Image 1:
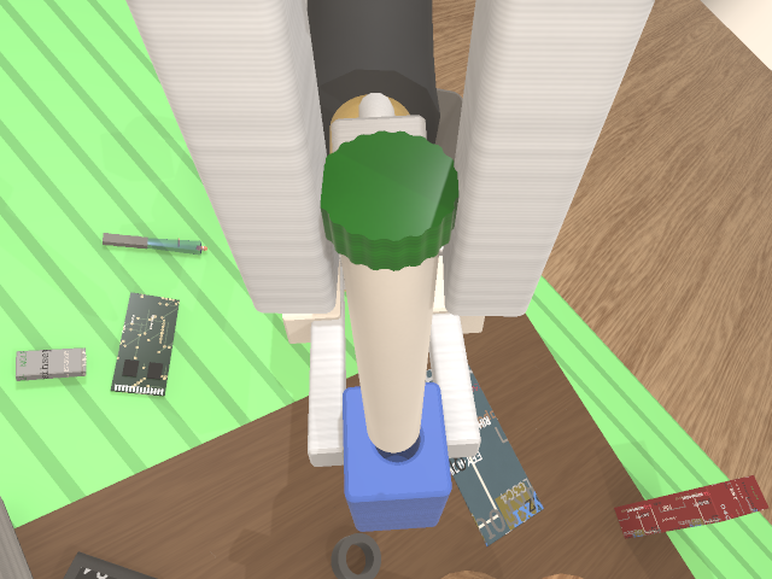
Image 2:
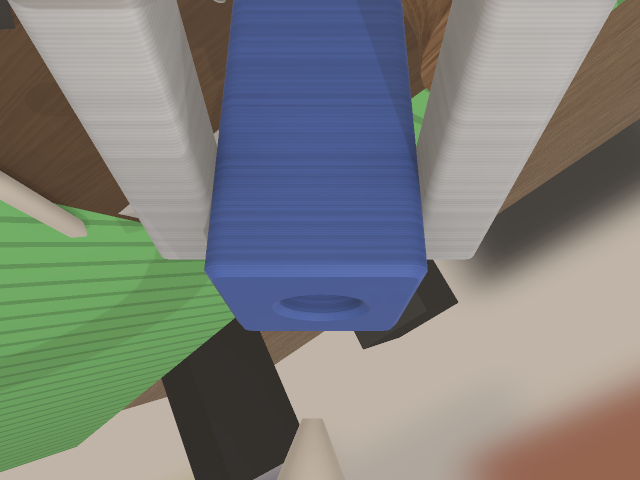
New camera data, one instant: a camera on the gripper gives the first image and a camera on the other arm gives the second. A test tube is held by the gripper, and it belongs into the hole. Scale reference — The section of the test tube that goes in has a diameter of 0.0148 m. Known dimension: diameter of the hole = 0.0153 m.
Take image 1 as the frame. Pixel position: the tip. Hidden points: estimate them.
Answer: [393, 439]
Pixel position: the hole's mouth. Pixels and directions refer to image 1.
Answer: [397, 437]
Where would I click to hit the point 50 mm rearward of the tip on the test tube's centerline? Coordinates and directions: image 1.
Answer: [392, 374]
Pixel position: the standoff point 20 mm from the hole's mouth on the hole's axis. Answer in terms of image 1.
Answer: [397, 418]
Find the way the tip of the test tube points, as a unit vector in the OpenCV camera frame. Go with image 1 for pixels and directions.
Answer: [0.01, 0.52, 0.85]
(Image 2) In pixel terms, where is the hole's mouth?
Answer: [321, 309]
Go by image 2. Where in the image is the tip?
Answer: [312, 418]
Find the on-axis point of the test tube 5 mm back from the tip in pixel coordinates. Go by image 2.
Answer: [311, 449]
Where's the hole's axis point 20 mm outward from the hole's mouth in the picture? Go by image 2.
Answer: [321, 427]
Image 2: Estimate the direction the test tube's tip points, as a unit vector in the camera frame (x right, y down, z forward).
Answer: [0.01, -0.91, 0.40]
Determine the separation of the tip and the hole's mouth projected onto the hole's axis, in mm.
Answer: 18 mm
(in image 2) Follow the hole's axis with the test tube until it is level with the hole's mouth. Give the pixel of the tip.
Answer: [313, 317]
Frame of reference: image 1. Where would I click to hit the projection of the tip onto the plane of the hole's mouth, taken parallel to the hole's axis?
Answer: [393, 456]
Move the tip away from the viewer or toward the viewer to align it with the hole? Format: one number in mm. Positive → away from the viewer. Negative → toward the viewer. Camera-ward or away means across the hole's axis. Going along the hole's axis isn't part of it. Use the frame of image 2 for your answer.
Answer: -6
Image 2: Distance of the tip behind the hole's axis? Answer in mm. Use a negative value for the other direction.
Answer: 6
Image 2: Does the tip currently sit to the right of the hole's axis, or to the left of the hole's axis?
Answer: Left
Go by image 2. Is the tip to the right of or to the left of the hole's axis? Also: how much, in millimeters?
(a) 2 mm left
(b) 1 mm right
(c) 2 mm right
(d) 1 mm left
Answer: a
